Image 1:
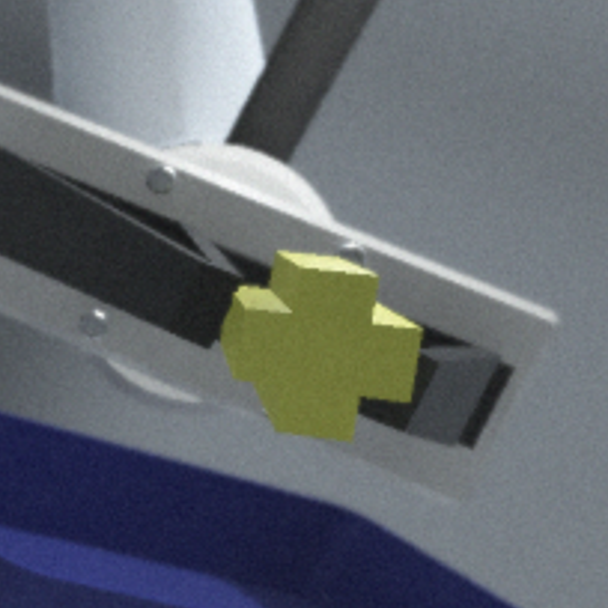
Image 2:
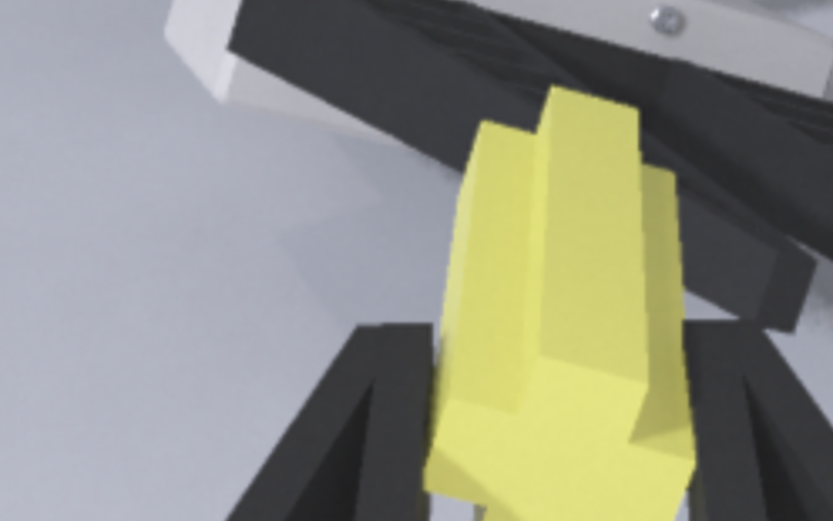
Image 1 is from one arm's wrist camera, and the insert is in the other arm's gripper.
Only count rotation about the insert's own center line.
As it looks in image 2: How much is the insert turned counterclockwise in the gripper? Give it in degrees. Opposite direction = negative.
-16.7
